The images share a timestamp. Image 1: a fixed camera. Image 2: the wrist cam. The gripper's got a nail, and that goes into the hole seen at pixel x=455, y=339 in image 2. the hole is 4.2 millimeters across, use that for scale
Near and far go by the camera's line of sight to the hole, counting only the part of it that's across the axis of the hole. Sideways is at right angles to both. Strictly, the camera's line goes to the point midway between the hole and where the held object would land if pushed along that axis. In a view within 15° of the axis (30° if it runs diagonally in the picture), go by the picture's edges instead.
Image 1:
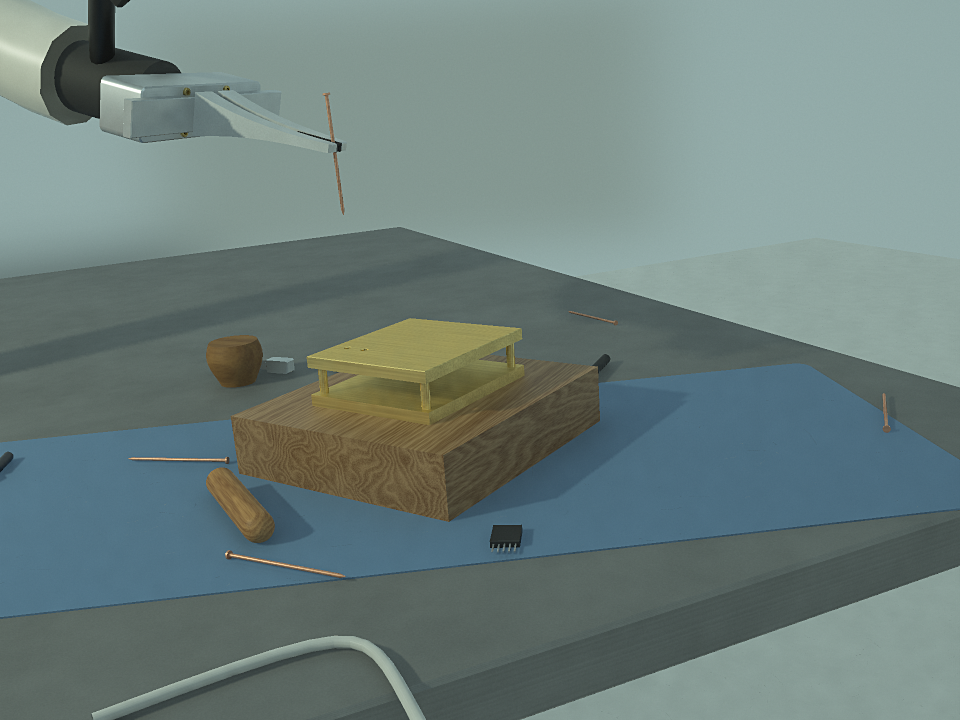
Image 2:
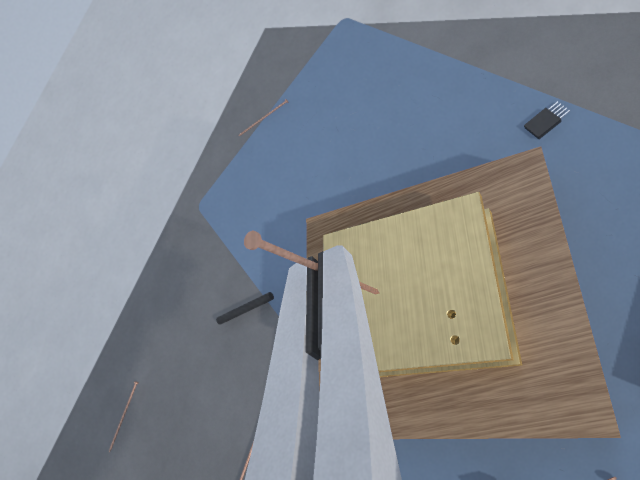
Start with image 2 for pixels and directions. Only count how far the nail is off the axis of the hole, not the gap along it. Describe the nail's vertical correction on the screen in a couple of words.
Move it down
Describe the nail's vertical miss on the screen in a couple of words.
Too far up
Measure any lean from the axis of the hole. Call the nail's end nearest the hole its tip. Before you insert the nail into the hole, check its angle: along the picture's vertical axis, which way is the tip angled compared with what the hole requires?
Up
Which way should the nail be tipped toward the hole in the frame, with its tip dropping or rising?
dropping
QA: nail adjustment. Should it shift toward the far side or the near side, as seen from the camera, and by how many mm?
Near side, 5.2 mm
